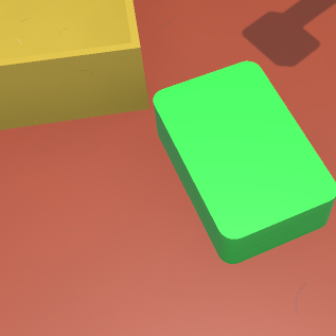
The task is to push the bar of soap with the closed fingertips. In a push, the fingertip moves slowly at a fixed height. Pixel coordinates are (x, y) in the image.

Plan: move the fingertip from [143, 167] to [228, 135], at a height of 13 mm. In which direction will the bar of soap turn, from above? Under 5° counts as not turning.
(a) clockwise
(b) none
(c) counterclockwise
a

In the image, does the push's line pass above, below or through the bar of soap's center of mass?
Above it

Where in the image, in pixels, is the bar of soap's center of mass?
[240, 157]

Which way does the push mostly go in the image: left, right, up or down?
right
